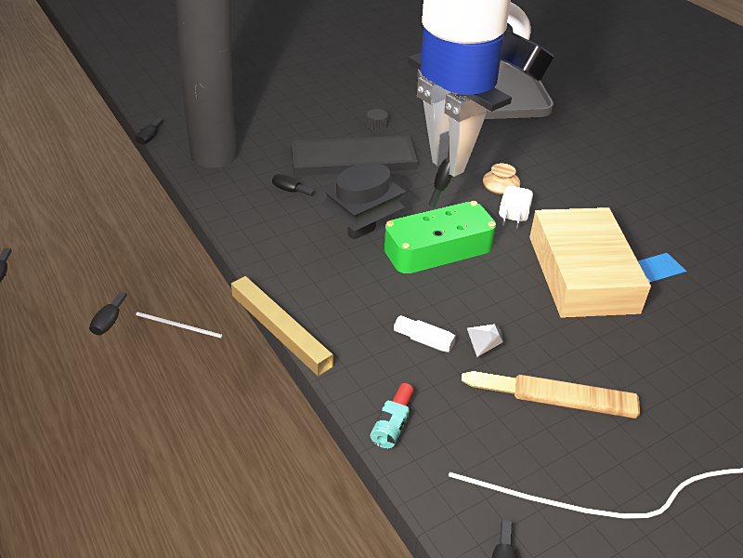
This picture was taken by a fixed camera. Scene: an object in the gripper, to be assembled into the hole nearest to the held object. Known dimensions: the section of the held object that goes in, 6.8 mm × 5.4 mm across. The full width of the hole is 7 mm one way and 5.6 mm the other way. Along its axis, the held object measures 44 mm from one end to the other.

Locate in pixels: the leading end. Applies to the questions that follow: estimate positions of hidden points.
(432, 205)
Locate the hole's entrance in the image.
(426, 218)
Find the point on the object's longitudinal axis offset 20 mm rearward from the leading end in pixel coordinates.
(440, 185)
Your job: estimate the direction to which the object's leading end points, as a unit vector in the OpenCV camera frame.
[-0.31, 0.82, 0.49]
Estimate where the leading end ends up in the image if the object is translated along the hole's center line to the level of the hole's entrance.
(430, 217)
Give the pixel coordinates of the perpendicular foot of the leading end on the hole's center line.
(427, 207)
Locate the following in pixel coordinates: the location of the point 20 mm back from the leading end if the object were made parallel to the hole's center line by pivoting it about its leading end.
(433, 187)
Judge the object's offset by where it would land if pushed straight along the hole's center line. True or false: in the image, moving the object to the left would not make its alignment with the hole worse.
True
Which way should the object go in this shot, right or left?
It should go left.
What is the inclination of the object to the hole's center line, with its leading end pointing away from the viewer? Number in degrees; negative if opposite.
-13
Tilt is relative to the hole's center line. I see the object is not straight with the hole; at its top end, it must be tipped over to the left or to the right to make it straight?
It must be tipped to the left.
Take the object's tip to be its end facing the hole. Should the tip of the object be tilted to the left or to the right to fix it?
The tip should be tilted to the right.
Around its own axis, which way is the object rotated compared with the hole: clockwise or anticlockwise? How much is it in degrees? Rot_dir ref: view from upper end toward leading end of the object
Can't tell exactly from this view: probably between 20° clockwise and 30° anticlockwise. A closer look or another angle would help.
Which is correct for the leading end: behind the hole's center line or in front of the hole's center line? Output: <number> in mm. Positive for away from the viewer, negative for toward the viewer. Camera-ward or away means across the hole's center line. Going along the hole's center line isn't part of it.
3
